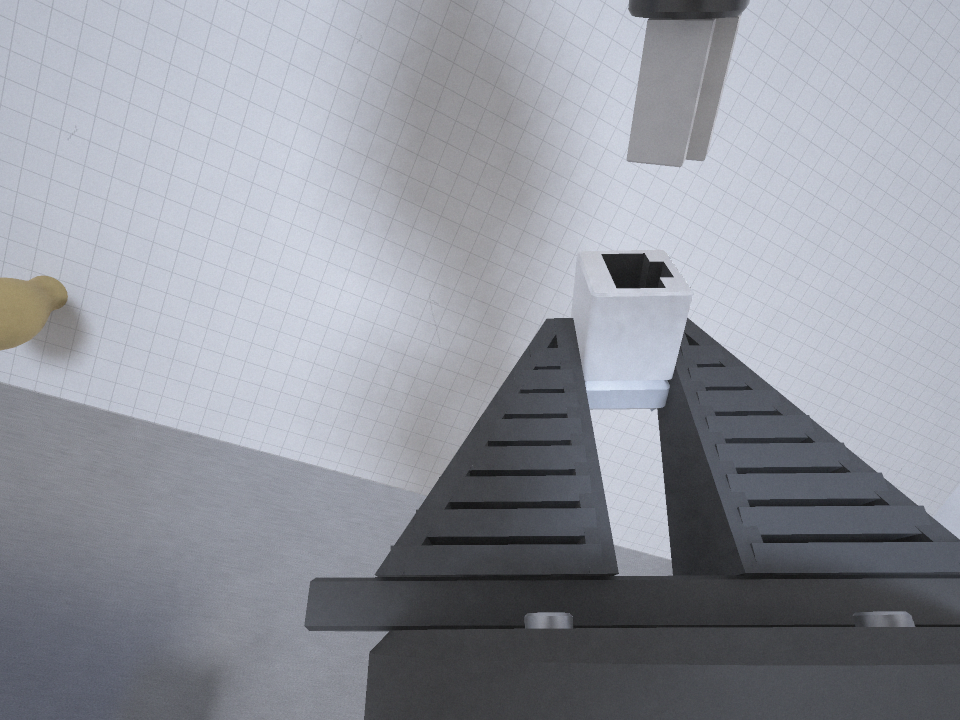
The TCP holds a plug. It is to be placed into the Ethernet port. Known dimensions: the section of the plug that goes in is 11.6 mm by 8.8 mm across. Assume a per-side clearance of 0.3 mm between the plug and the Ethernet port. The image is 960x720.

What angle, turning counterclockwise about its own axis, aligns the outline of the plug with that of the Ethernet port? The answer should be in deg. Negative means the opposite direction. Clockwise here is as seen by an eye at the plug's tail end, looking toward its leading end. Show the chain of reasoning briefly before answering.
Across its leading end, its midline runs from (627, 148) to (697, 155)
Matched to the Ethernet port, that would run from (627, 152) to (695, 151)
So it's rolled about 25° clockwise
Final answer: +25
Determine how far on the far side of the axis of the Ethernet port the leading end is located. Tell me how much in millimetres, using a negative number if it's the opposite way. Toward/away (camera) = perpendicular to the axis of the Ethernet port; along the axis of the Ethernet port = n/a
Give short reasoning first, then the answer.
Leading end at (661, 152), Ethernet port at (631, 269)
Gap along the axis ≈ 18.7 mm
Pushed straight in, it lands at (638, 281)
Its miss has a component of 11.1 px towards the camera
Scale that way ≈ 2.87 px/mm
Offset = 11.1 / 2.87 = 3.9 mm
Final answer: -3.9
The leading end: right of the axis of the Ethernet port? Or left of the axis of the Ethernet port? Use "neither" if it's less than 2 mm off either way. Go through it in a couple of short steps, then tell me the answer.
Leading end at (661, 152), Ethernet port at (631, 269)
Gap along the axis ≈ 18.7 mm
Pushed straight in, it lands at (638, 281)
Its miss has a component of 8.7 px right
Scale that way ≈ 6.74 px/mm
Offset = 8.7 / 6.74 = 1.3 mm
Final answer: neither
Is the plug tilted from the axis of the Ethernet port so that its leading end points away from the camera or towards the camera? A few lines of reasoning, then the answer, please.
If it were straight, the plug would be seen about 76° from end-on
It's seen about 75° from end-on
Its tail end leans 76 - 75 = 1° towards the camera, so its leading end points away from the camera
Final answer: Away
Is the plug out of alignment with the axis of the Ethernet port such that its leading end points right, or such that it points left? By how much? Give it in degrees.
1° left
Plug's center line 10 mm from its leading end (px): (678, 63)
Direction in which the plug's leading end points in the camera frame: [0.03, 0.79, 0.62]
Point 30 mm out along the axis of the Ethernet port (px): (668, 47)
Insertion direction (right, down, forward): [0.03, 0.81, 0.59]
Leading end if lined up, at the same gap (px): (652, 144)
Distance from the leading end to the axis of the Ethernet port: 4.1 mm
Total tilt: 2°
